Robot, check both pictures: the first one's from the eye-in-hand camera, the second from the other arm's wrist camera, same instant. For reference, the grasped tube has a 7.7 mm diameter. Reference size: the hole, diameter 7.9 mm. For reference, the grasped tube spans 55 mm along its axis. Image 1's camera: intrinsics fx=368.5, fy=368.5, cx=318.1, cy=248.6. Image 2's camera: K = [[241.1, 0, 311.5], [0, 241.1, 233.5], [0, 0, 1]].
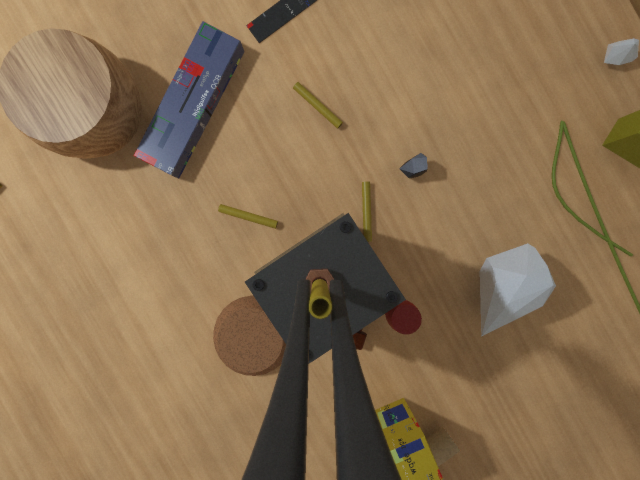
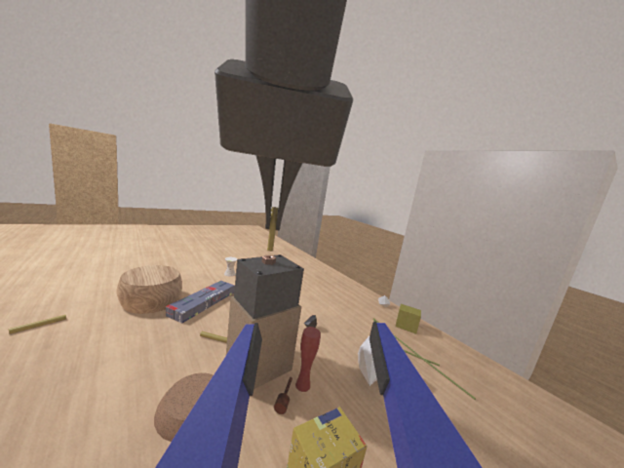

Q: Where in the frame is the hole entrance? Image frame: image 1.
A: [319, 285]
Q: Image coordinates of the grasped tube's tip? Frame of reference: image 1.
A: [319, 287]
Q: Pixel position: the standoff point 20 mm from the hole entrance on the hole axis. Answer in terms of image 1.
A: [319, 290]
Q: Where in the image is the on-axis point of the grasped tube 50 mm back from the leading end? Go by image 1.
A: [320, 304]
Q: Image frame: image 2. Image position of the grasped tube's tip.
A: [270, 250]
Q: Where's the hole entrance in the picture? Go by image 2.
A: [269, 256]
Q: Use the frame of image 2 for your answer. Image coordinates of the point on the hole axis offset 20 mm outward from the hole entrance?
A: [271, 241]
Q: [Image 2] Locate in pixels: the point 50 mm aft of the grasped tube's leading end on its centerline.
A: [274, 211]
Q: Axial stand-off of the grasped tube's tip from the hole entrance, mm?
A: 9 mm
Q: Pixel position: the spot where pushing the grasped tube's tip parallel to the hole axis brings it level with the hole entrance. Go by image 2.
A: [269, 256]
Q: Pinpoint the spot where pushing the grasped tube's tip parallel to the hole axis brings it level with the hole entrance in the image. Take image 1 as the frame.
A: [319, 285]
